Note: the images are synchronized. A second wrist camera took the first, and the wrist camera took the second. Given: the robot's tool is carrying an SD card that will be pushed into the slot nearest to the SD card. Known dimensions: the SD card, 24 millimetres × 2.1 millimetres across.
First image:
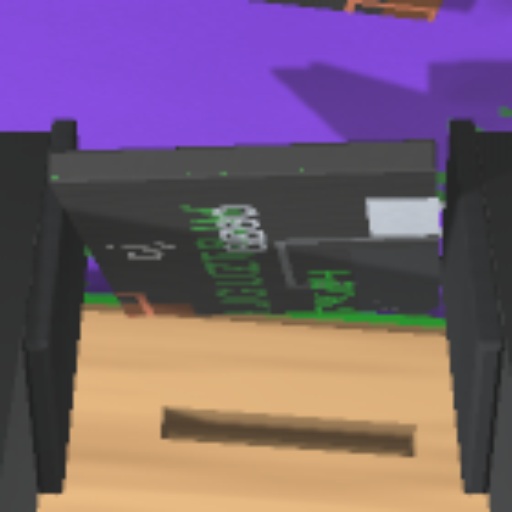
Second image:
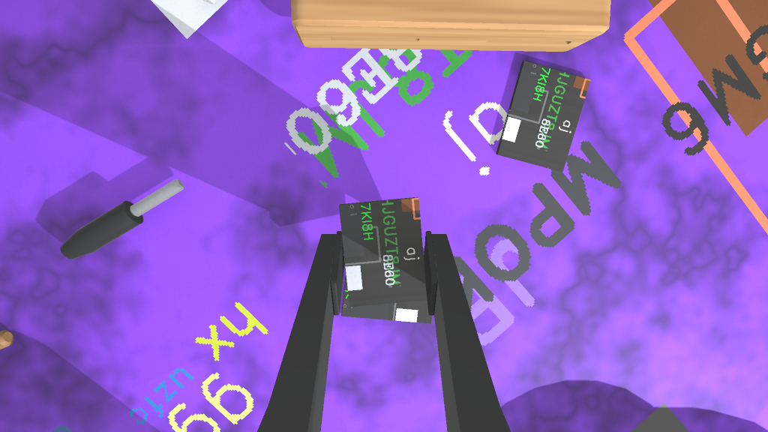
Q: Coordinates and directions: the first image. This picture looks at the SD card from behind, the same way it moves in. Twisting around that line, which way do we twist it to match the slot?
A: Clockwise.
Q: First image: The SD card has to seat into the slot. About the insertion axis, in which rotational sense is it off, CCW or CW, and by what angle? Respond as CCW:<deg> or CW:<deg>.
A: CCW:4
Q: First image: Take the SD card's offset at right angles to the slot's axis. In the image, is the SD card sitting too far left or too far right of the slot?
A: Left
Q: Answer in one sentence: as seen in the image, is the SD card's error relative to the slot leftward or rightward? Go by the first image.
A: Its error is leftward.
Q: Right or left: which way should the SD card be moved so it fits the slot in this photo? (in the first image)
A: right
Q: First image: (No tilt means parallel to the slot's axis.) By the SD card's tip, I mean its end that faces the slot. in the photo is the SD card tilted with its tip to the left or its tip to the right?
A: right
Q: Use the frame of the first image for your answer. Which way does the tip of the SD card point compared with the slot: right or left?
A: Right
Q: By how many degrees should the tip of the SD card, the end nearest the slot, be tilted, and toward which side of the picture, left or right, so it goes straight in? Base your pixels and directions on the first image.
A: 5° to the left
